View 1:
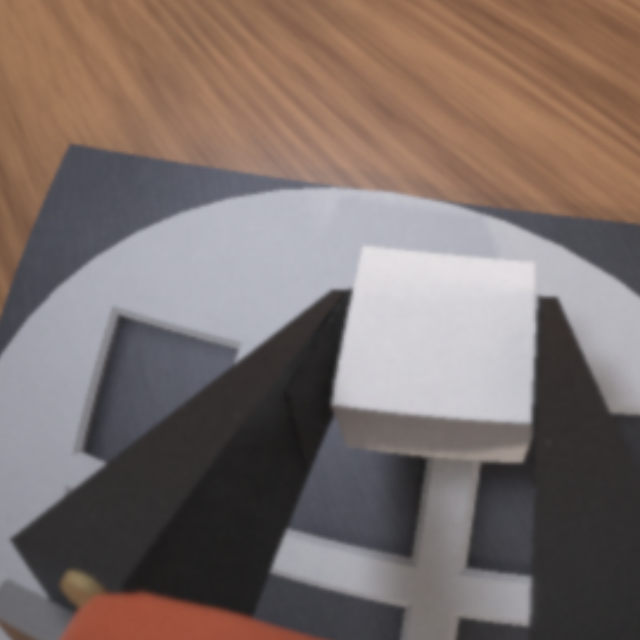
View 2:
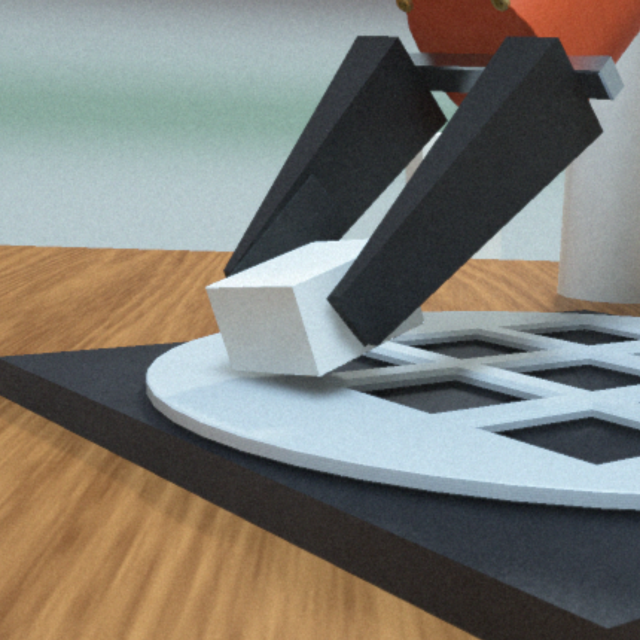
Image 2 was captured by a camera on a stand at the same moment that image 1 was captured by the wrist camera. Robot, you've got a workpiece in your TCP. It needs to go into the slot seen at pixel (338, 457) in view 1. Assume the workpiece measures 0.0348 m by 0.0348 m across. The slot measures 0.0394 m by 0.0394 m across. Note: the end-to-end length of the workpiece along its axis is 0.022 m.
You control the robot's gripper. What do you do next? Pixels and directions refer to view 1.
Tilt the workpiece's rear end 7 degrees left and 16 degrees down in the image, pivoting on its leading end. Roll it 6 degrees clockwise, as seen from its rear end. Shift the workpiece 23.3 mm left and 18.0 mm down in the image. Then slide it straight in.
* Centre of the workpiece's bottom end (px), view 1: (439, 380)
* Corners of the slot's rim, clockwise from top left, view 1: (277, 357), (438, 389), (411, 559), (243, 516)
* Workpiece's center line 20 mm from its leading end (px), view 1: (441, 334)
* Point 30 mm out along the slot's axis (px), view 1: (291, 446)
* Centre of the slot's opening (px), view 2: (445, 388)
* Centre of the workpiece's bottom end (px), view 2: (328, 346)
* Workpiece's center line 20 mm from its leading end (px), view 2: (305, 269)
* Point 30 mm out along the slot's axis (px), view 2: (449, 265)
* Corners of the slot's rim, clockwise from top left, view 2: (333, 381), (456, 368), (558, 394), (432, 412)
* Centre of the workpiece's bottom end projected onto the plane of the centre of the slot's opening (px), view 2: (328, 381)
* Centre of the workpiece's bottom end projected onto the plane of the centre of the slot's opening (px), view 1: (444, 387)
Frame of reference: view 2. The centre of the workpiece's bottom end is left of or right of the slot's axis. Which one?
Left
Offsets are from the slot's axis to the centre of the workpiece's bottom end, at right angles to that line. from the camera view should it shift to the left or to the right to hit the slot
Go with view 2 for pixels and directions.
to the right
